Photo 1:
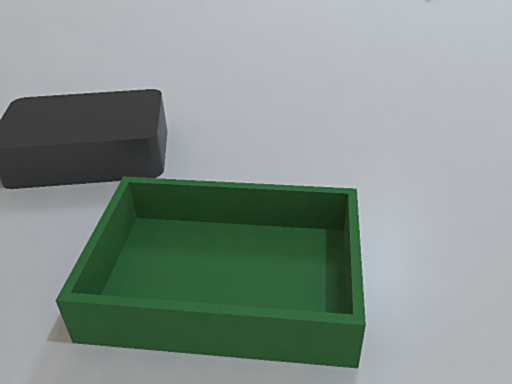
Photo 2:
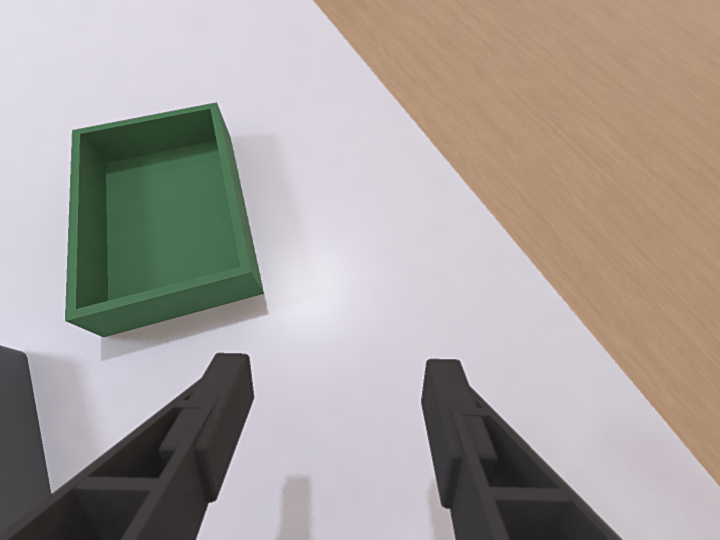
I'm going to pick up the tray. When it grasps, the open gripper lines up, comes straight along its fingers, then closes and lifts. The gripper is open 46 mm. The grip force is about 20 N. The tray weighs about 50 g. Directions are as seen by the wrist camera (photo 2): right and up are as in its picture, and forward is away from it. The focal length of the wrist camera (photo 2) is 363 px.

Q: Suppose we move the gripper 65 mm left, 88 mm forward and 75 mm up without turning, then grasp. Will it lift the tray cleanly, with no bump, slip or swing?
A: Yes
